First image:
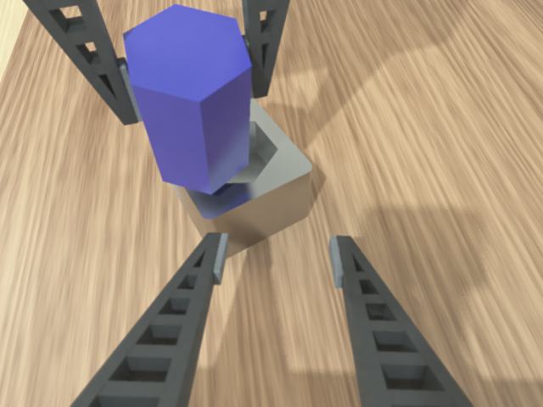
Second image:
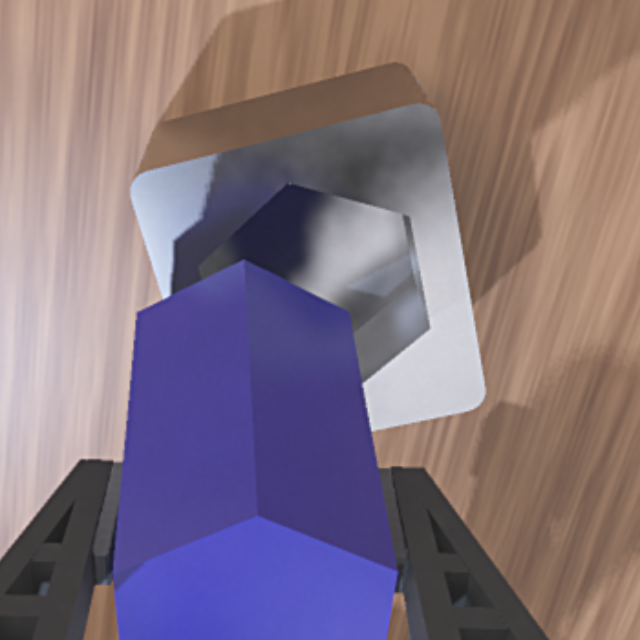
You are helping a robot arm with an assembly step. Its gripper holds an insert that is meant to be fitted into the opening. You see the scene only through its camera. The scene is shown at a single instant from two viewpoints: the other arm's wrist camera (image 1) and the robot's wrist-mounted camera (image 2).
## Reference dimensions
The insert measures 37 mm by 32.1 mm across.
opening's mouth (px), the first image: (230, 150)
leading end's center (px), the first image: (201, 152)
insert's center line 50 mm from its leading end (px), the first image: (186, 52)
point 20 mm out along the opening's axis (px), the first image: (224, 113)
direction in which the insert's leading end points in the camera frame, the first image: [-0.07, 0.44, 0.89]
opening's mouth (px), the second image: (315, 298)
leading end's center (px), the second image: (242, 360)
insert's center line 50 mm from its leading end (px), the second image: (253, 618)
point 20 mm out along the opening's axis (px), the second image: (321, 352)
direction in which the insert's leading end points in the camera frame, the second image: [-0.02, -0.64, 0.77]
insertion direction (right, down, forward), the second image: [0.03, -0.47, 0.88]
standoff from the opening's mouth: 10 mm
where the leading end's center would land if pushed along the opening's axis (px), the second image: (243, 334)
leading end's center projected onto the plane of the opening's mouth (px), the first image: (205, 169)
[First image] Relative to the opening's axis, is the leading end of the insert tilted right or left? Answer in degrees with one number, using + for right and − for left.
-3
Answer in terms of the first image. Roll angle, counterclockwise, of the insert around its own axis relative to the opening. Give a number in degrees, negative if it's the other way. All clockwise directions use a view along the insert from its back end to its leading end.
-15
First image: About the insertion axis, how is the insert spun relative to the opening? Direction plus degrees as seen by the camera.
CW 15°
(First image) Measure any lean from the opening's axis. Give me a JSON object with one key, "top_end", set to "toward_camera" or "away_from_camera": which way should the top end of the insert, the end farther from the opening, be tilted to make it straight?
{"top_end": "away_from_camera"}
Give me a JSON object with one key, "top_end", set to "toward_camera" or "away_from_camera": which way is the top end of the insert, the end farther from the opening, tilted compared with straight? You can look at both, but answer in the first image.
{"top_end": "toward_camera"}
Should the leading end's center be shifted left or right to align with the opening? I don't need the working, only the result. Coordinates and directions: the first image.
right
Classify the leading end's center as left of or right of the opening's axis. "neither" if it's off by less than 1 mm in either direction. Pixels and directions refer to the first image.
left
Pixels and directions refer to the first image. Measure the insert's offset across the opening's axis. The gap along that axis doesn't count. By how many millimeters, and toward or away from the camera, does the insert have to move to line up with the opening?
7 mm away from the camera.
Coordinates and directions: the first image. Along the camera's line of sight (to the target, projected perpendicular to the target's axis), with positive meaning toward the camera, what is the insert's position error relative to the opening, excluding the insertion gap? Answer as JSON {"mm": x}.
{"mm": 7}
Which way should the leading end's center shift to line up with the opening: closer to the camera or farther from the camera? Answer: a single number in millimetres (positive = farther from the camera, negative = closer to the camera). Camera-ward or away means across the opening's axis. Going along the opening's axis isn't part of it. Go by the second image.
-6
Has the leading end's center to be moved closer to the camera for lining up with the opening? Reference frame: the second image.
yes
